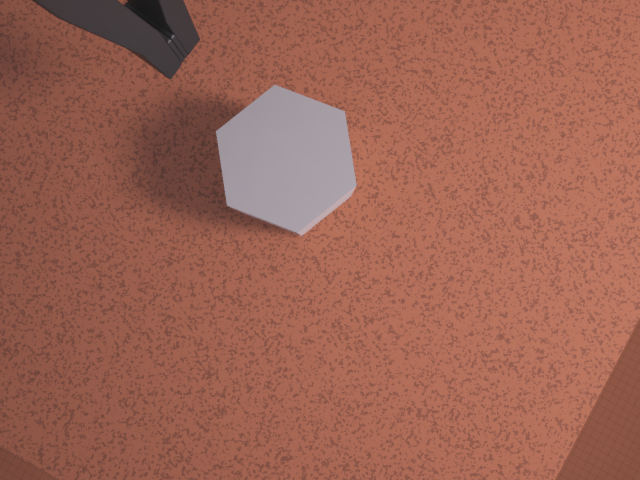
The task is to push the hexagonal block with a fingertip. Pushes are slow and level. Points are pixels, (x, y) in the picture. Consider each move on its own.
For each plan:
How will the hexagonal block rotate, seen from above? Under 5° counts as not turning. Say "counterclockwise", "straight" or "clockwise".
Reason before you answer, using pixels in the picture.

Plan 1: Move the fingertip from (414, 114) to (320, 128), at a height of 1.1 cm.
Center of mass: (289, 167)
Looking along the push, its line passes 2.1 cm right of the center of mass.
Pushing on the right turns it counterclockwise.
Answer: counterclockwise

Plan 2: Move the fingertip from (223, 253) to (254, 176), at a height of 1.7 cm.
Center of mass: (289, 167)
Looking along the push, its line passes 1.7 cm left of the center of mass.
Pushing on the left turns it clockwise.
Answer: clockwise

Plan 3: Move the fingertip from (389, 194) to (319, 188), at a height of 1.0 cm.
Center of mass: (289, 167)
Looking along the push, its line passes 0.9 cm left of the center of mass.
Pushing on the left turns it clockwise.
Answer: clockwise

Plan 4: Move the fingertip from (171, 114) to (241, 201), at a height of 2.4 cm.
Center of mass: (289, 167)
Looking along the push, its line passes 3.2 cm right of the center of mass.
Pushing on the right turns it counterclockwise.
Answer: counterclockwise

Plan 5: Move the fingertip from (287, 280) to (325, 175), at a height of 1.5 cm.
Center of mass: (289, 167)
Looking along the push, its line passes 2.0 cm right of the center of mass.
Pushing on the right turns it counterclockwise.
Answer: counterclockwise
